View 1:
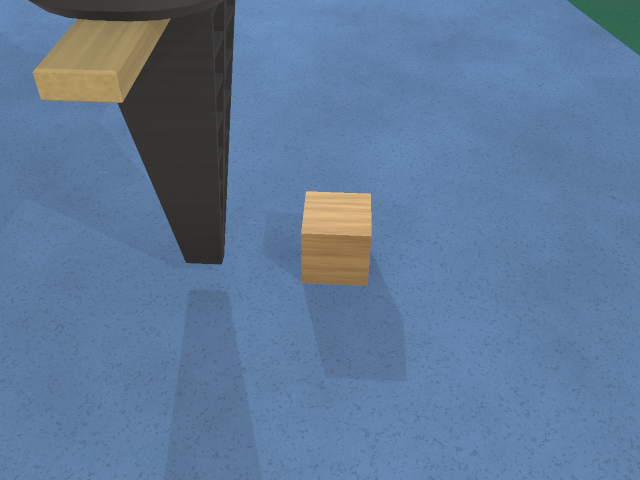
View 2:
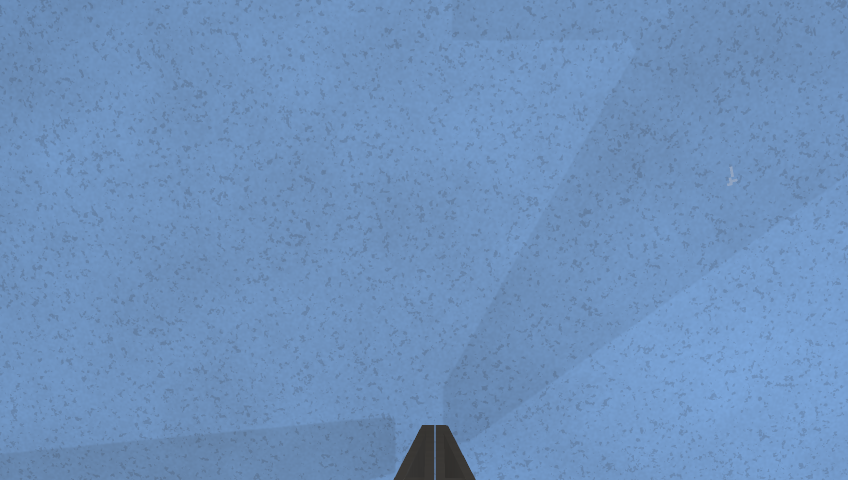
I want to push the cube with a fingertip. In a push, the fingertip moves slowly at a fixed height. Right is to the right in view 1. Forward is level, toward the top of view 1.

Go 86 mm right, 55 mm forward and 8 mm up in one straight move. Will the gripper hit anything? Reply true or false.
true
